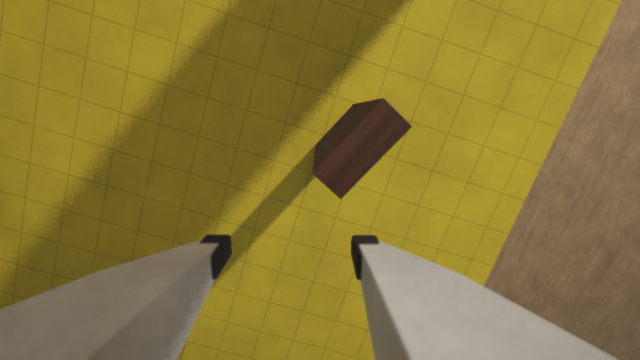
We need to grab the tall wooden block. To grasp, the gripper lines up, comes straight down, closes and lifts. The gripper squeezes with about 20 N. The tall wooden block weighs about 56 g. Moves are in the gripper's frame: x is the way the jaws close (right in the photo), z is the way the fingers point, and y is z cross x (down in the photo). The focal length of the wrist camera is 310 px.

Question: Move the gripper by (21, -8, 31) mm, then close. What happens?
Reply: It slips out as the fingers close.
